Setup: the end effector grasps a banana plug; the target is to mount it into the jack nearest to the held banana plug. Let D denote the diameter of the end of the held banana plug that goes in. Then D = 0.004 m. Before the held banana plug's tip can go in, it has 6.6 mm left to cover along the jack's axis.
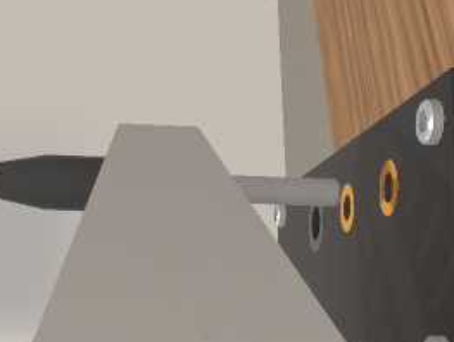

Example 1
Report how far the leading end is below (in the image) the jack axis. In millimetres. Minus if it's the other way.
1.0
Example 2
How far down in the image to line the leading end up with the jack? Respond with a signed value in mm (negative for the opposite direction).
-1.0
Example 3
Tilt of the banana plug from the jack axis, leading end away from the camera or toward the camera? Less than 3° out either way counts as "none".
none
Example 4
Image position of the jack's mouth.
(388, 187)
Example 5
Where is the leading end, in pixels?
(339, 193)
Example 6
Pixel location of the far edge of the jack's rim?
(383, 187)
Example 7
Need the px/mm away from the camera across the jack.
2.2
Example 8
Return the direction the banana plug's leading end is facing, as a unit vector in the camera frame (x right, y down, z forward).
[1.00, 0.04, 0.06]
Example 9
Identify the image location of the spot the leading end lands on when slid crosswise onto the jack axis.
(342, 186)
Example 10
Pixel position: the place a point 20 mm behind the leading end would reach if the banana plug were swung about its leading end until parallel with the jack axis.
(202, 188)
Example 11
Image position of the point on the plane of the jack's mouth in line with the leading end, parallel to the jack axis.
(384, 194)
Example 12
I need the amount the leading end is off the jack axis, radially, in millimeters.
2.2
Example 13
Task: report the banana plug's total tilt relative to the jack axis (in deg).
0
